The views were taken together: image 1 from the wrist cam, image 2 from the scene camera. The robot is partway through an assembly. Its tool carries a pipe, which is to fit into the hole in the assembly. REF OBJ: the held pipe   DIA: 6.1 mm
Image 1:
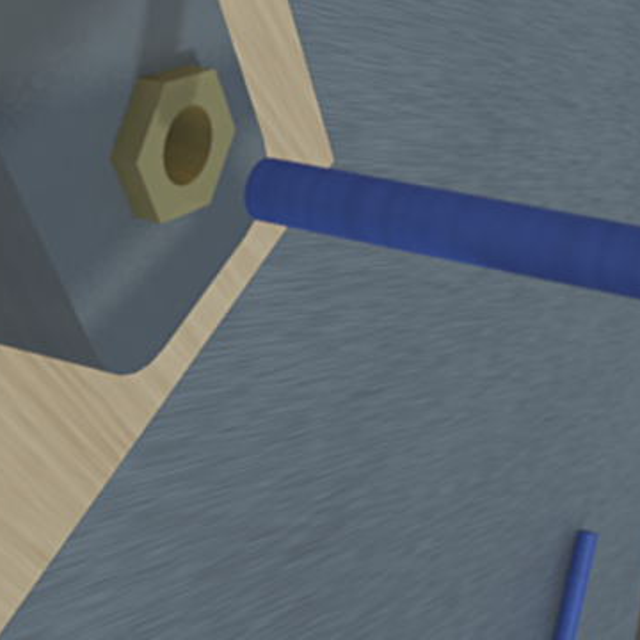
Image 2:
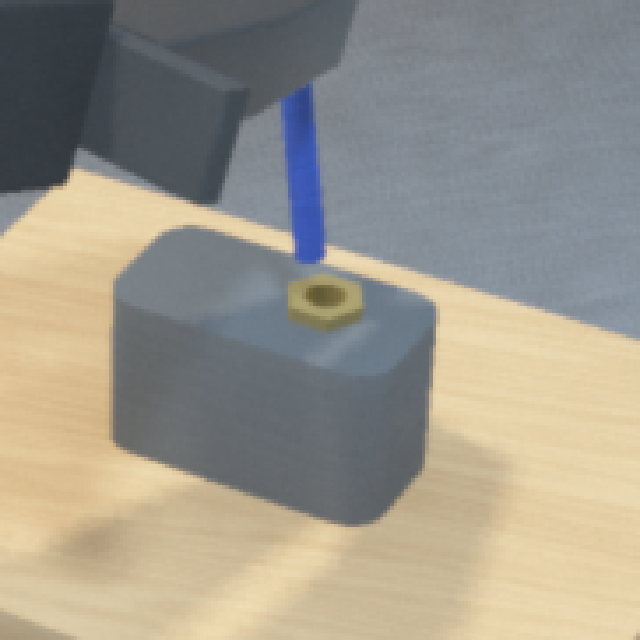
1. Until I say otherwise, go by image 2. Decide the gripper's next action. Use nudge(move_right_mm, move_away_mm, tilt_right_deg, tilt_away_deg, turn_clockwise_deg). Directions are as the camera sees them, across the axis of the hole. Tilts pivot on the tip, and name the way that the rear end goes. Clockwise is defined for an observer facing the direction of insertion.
nudge(3.4, 3.6, 7, 1, 0)
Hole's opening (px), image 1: (188,145)
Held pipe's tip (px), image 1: (265,189)
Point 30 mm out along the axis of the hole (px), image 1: (464,201)
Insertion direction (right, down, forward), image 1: [-0.94, -0.17, 0.30]
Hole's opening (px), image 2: (325,295)
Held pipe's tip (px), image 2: (310,254)
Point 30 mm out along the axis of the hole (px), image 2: (333,165)
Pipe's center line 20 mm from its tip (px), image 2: (302,167)
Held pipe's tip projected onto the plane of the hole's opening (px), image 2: (307,305)
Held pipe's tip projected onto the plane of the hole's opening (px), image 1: (157,166)
